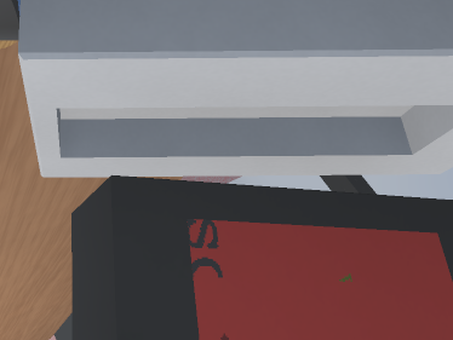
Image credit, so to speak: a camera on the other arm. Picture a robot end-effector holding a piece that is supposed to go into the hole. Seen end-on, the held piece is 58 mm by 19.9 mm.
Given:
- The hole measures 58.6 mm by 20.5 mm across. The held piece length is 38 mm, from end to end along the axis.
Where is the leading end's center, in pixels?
(272, 206)
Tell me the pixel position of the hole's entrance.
(252, 134)
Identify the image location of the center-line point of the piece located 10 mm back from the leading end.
(284, 277)
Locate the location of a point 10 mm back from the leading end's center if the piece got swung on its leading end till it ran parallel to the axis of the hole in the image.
(284, 277)
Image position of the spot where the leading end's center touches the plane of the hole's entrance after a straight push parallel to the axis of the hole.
(261, 147)
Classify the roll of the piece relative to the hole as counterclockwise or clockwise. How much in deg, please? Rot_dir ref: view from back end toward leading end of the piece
15 degrees clockwise
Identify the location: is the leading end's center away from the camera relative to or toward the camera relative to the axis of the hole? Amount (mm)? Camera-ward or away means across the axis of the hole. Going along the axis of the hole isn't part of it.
7 mm away
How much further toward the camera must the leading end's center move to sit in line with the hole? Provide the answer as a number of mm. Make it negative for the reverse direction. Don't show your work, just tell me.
7
